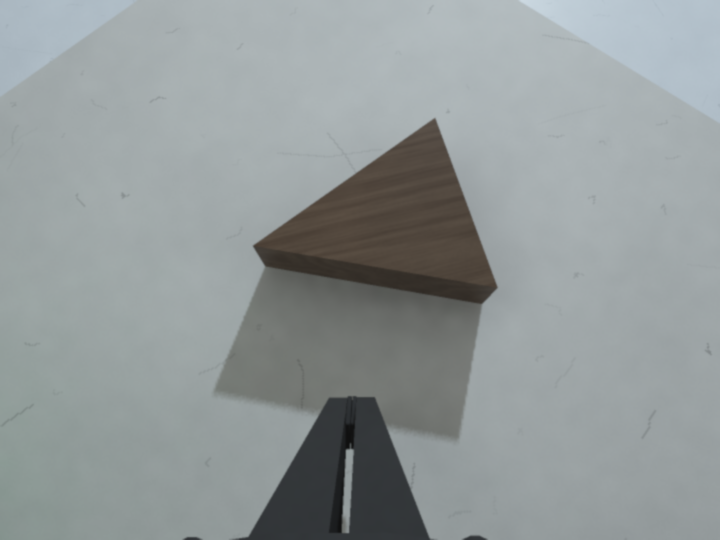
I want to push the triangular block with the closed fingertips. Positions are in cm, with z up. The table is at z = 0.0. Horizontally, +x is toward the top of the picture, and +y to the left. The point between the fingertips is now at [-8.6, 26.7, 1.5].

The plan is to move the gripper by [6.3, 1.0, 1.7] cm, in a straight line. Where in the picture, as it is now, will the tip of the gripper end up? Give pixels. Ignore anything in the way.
[321, 212]

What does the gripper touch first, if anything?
Nothing

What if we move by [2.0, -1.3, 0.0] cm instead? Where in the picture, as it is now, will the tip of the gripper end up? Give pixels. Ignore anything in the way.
[391, 347]
